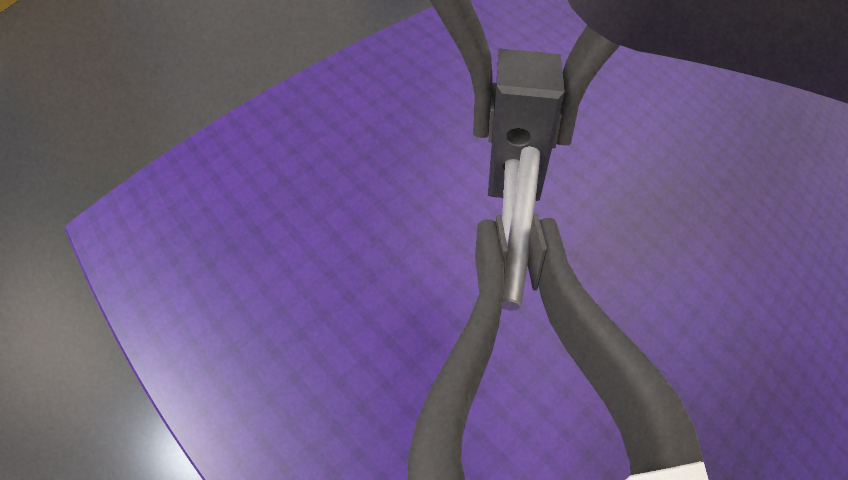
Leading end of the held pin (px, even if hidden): (530, 152)
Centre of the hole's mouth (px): (518, 137)
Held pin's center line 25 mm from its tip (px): (523, 209)
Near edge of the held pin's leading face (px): (530, 146)
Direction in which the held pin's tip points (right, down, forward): [0.23, -0.82, 0.53]
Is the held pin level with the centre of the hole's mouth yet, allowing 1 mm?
Yes
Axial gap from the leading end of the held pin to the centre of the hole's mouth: 0.6 mm
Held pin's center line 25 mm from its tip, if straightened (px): (530, 212)
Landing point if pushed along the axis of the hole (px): (530, 151)
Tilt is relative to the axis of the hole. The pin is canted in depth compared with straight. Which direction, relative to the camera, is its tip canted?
Away from the camera
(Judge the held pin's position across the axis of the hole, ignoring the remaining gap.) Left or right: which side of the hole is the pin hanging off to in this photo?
right
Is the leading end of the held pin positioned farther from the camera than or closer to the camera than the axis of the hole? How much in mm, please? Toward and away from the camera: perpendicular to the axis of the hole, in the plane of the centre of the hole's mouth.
6.8 mm farther
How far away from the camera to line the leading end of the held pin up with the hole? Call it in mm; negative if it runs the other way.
-6.8
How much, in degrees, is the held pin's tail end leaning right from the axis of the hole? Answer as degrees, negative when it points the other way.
-5
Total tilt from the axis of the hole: 6 deg
